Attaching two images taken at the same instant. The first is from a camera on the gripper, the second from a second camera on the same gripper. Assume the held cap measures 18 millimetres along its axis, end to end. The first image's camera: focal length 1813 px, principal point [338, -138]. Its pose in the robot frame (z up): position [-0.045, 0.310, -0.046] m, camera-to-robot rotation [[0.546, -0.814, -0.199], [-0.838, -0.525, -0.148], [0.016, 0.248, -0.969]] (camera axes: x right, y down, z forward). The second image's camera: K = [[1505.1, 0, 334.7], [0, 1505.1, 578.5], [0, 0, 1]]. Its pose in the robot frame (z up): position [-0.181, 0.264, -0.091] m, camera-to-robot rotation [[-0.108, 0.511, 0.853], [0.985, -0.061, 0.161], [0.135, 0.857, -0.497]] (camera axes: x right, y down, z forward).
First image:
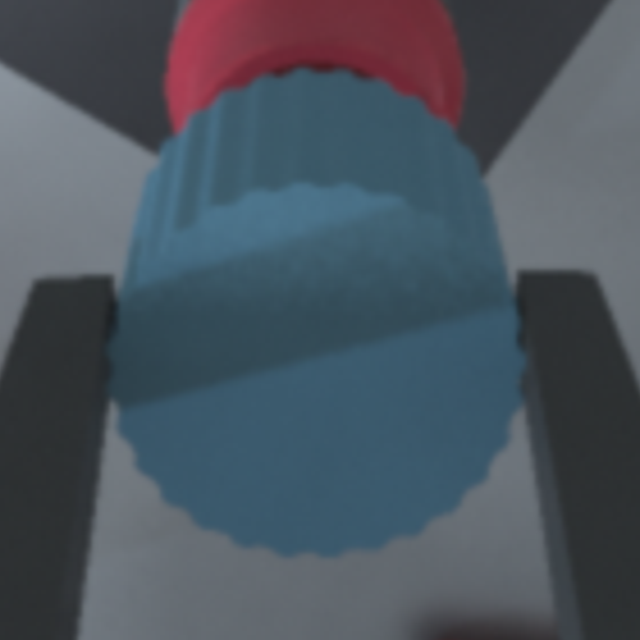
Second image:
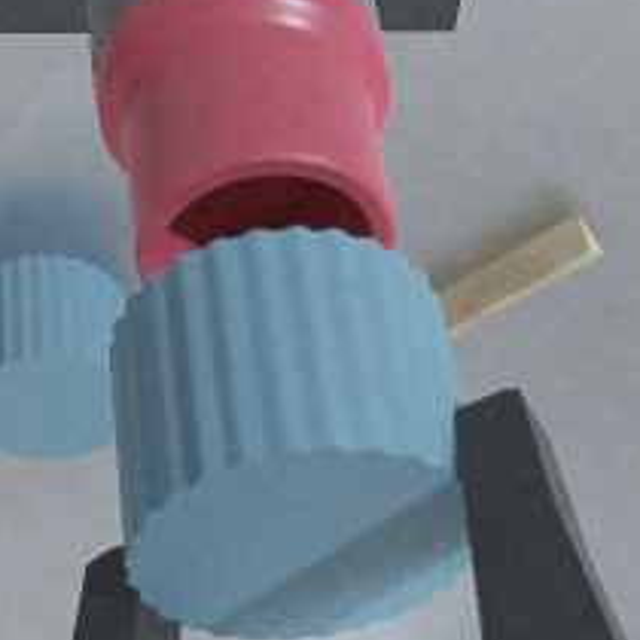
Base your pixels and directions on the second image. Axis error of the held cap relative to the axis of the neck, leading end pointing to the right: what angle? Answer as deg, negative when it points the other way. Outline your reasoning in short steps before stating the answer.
Leading end at [277, 345]
10 mm back along its center line: [293, 454]
If it were straight, that would be at [293, 454]
The difference has a component of 0.0 px to the left
At about 13.94 px/mm, that's 0.0 / 13.94 = 0.0 mm
Its back end leans asin(0.0 / 10) = 0° that way
So: 0
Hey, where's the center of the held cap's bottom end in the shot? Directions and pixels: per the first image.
[315, 237]
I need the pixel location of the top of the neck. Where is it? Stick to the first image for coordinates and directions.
[316, 168]
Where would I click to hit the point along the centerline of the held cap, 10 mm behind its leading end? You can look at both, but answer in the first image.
[315, 307]
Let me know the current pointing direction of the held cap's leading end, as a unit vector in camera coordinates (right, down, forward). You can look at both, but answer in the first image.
[-0.02, -0.25, 0.97]
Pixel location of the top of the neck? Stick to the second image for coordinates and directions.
[267, 254]
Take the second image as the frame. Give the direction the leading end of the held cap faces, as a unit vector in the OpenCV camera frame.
[-0.13, -0.86, 0.50]
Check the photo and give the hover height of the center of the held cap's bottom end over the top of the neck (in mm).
9.9
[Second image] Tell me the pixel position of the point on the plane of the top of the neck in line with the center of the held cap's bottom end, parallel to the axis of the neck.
[263, 247]
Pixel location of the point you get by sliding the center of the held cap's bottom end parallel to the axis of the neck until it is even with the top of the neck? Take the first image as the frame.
[314, 179]
